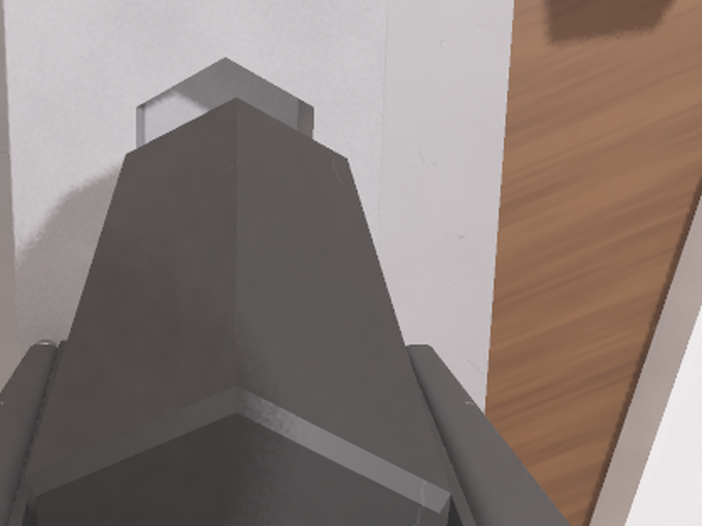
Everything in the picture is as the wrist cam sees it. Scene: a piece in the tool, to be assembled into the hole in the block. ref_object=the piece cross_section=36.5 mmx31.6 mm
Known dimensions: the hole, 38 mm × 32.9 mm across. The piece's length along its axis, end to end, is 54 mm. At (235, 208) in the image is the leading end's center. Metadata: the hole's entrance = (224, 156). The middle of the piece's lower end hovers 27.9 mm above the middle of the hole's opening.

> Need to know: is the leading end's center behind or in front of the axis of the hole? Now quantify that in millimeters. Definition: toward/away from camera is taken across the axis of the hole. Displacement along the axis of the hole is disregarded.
In front, 2.0 mm
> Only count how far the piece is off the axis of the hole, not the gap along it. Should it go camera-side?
No.
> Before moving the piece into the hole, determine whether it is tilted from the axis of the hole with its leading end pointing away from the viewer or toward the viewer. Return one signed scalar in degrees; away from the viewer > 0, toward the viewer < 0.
-8
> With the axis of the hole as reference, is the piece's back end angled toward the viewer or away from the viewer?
Away
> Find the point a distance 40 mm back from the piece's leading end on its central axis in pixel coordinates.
(234, 437)
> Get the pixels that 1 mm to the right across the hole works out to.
5.4
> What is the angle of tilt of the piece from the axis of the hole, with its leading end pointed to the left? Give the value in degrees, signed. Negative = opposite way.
-4
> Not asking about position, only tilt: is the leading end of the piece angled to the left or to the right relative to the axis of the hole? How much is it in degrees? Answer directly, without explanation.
Right, 4°
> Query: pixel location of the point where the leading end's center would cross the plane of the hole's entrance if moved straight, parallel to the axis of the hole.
(228, 145)
